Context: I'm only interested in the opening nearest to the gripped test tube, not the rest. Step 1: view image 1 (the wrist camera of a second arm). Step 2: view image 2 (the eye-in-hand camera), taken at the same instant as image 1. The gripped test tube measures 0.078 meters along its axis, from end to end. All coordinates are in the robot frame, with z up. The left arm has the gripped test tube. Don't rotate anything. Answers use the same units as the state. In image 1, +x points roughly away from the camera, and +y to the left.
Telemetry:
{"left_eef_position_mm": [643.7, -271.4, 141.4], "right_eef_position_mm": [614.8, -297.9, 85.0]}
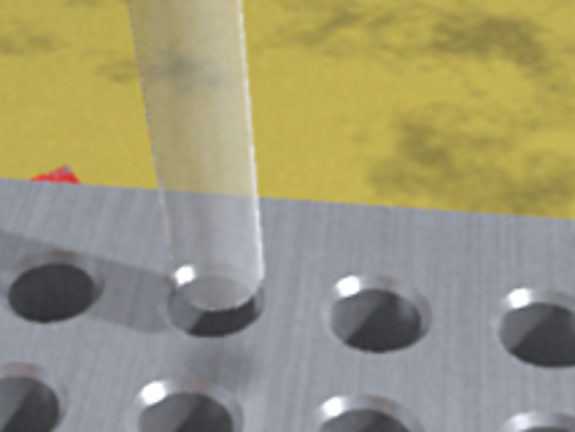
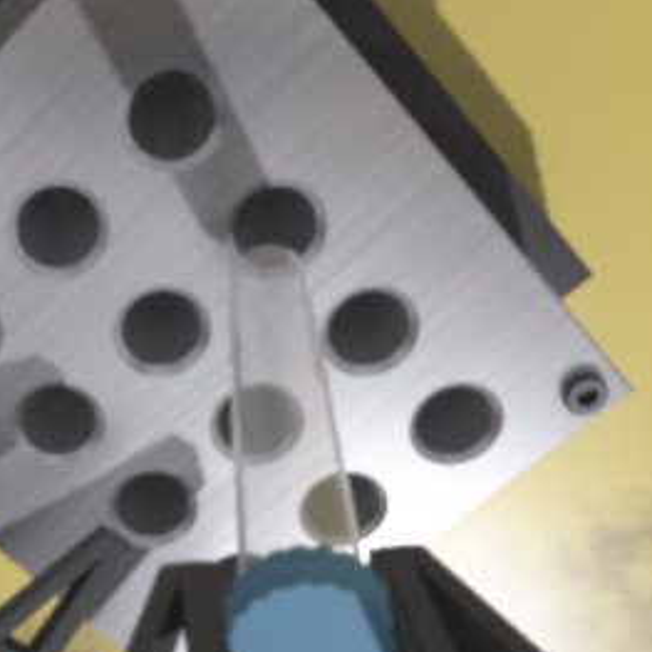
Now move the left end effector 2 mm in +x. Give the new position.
[645.7, -271.4, 141.4]

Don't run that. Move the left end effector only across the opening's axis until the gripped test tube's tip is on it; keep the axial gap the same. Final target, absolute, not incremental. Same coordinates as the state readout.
[648.0, -269.6, 141.4]
